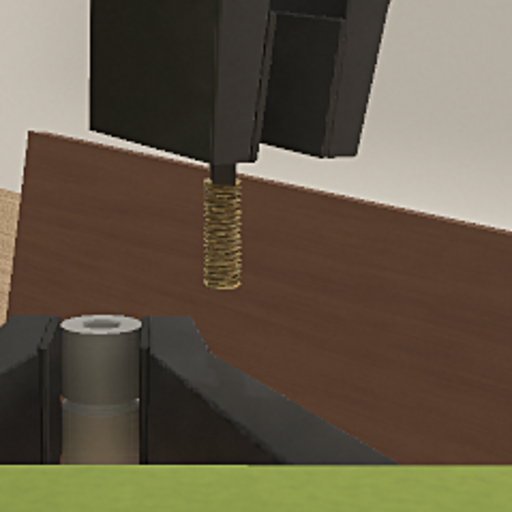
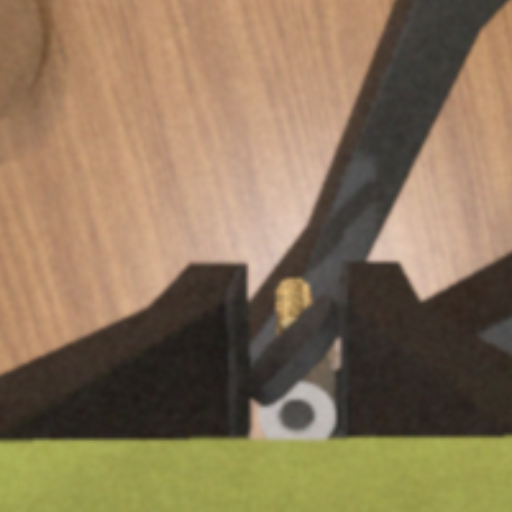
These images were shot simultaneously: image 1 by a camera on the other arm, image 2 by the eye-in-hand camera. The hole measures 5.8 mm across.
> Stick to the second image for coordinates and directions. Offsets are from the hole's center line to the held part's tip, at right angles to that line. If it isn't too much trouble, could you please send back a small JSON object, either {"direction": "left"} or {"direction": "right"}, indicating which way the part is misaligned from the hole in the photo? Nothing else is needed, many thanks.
{"direction": "left"}
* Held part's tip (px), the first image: (222, 285)
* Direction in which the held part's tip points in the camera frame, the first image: [0.01, 0.98, 0.19]
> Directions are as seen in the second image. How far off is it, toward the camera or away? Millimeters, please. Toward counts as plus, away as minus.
+25.8 mm
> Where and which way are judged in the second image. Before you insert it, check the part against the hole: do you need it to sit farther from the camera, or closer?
Farther
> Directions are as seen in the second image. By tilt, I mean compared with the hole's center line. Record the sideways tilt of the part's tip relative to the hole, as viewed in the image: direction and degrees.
Left, 3°
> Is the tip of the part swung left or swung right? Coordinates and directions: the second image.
It's swung left.
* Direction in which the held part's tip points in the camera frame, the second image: [-0.06, -0.29, 0.96]
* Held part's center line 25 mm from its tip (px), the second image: (295, 369)
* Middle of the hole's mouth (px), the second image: (297, 416)
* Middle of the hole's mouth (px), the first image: (101, 324)
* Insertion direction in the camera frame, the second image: [0.00, -0.32, 0.95]
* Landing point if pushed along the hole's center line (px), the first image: (221, 358)
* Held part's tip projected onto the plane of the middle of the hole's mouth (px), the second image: (296, 266)
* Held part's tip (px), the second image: (293, 293)
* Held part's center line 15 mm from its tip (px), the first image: (222, 173)
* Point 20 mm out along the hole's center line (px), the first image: (101, 194)
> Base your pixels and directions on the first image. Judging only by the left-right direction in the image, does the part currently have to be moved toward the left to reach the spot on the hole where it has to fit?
Yes
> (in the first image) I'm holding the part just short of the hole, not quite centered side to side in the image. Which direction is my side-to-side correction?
Leftward.
